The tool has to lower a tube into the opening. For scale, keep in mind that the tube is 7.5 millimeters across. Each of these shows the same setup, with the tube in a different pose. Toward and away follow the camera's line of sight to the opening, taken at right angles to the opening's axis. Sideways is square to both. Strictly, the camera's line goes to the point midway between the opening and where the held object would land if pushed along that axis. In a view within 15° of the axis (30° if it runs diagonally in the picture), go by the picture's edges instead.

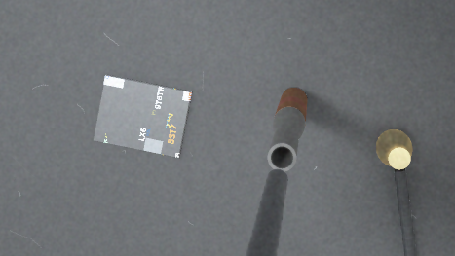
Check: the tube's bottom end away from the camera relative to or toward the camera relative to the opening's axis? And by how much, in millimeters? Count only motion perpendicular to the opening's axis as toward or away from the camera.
0 mm
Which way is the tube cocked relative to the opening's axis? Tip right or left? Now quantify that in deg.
0 degrees
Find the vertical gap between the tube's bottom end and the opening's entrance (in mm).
26

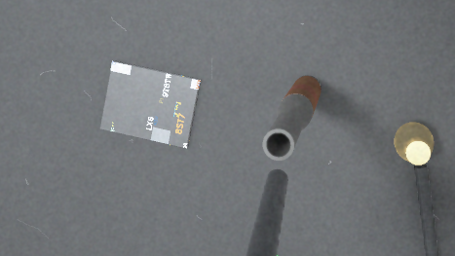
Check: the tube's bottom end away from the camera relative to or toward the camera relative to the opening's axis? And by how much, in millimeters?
9 mm away
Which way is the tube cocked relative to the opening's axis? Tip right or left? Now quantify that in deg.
4 degrees left
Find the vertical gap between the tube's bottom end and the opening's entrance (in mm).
6
